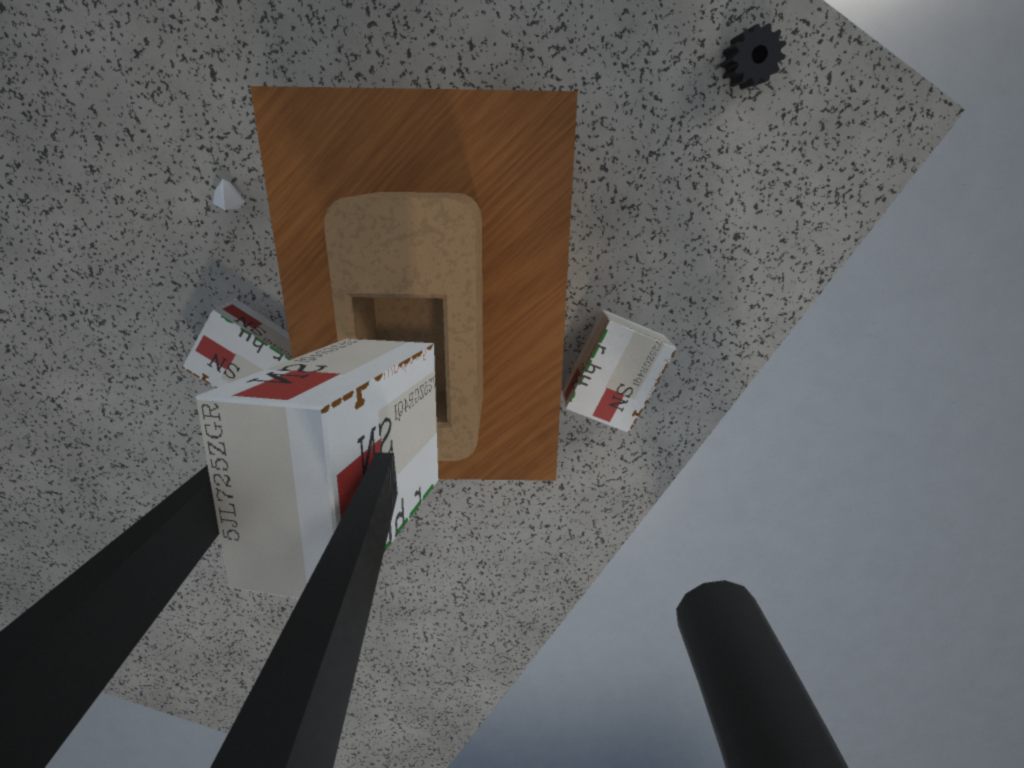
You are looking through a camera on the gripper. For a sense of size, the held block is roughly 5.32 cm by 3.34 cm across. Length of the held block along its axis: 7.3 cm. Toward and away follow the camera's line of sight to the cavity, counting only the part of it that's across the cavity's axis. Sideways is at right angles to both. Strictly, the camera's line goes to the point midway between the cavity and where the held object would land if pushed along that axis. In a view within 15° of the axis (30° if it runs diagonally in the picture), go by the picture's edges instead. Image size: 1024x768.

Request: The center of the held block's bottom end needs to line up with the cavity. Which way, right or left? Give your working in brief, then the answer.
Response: Leading end at (394, 410), cavity at (400, 364)
Gap along the axis ≈ 40.0 mm
Pushed straight in, it lands at (412, 372)
Its miss has a component of 14.3 px right
Scale that way ≈ 2.3 px/mm
Offset = 14.3 / 2.3 = 6.2 mm
Answer: Left

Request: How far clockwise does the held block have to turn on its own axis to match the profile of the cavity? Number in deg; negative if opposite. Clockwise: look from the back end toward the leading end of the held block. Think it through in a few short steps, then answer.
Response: Across its leading end, its midline runs from (390, 342) to (397, 473)
Matched to the cavity, that would run from (391, 342) to (397, 473)
So it's rolled about 1° counterclockwise
Answer: 1

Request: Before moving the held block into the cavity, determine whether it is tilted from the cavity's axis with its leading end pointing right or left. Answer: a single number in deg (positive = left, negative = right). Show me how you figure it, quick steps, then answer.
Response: Leading end at (394, 410)
50 mm back along its center line: (322, 466)
If it were straight, that would be at (358, 484)
The difference has a component of 40.6 px left
At about 3.59 px/mm, that's 40.6 / 3.59 = 11.3 mm
Its back end leans asin(11.3 / 50) = 13° that way, so its leading end points right
Answer: -13
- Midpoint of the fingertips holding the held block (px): (313, 470)
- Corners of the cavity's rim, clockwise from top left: (350, 298), (442, 299), (446, 424), (363, 423)
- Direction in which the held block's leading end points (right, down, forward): [0.20, -0.28, 0.94]
